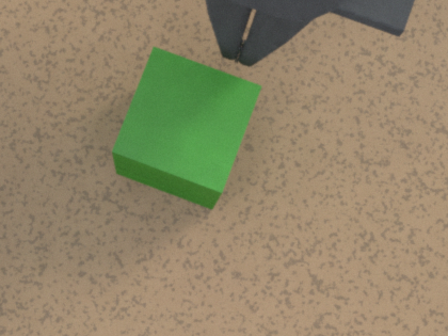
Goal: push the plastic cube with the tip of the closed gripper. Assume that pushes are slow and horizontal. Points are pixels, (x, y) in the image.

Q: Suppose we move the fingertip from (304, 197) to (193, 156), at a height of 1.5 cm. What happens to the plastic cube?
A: It slides, and turns clockwise by about 15° (seen from above).
